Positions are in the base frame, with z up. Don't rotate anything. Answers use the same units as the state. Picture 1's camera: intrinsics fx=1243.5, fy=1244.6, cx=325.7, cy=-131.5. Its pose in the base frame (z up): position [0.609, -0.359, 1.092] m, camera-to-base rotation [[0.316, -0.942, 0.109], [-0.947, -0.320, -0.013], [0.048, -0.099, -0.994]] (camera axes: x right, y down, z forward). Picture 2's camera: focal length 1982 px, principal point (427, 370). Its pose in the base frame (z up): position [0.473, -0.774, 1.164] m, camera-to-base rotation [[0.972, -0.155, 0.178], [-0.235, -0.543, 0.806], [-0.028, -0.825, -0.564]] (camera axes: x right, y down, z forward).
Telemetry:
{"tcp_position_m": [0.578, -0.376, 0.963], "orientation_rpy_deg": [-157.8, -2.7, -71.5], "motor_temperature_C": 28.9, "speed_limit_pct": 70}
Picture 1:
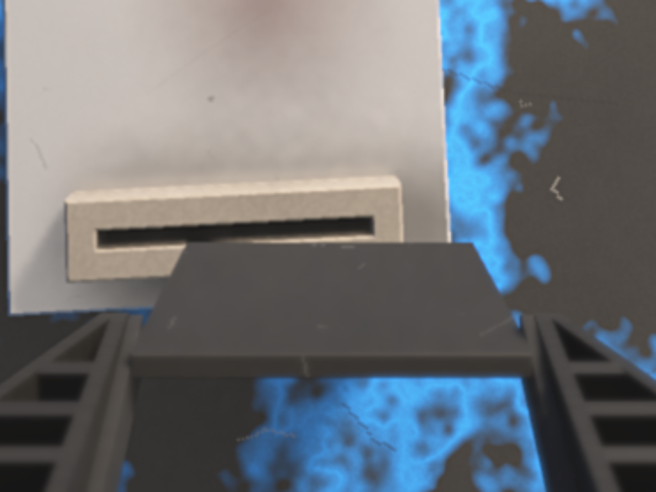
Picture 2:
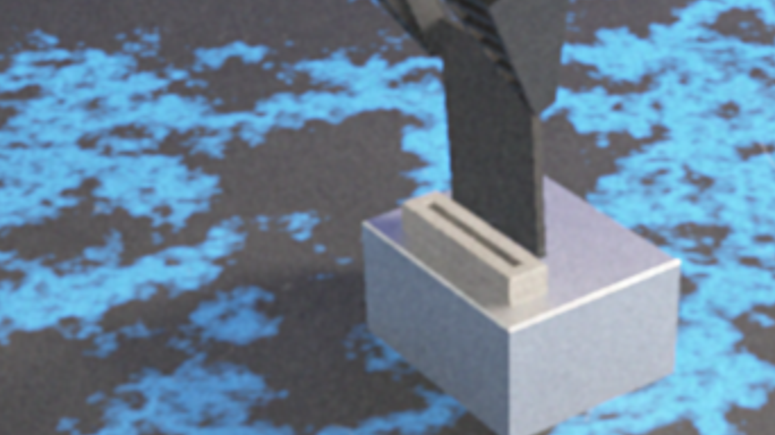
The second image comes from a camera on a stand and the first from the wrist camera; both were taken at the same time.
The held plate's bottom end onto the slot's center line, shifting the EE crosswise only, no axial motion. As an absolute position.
[0.575, -0.364, 0.963]
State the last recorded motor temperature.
28.9 C
